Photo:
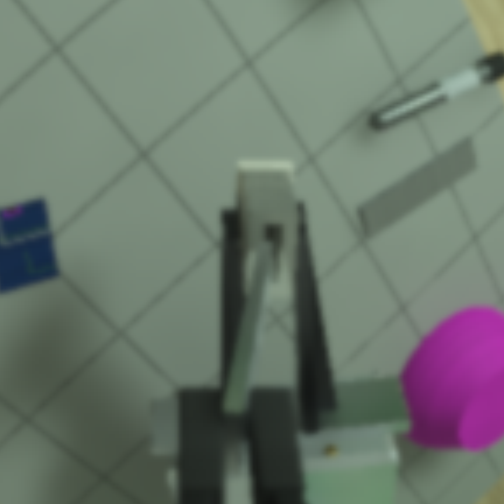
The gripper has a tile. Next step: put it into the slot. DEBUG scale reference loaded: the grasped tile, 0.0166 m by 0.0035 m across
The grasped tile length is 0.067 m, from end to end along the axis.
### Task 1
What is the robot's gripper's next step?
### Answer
Tilt the tile's tail end 9.9° to the right, pivoting on its tip. Move the tile 2.6 mm to the right. Then guide it straight in.
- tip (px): (264, 269)
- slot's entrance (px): (271, 255)
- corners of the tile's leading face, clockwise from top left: (259, 240), (272, 242), (269, 297), (256, 296)
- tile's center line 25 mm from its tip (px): (254, 322)
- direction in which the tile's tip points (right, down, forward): [0.14, -0.52, 0.84]
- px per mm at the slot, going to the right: 3.8
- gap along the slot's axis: 7.0 mm
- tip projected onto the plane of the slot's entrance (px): (262, 256)
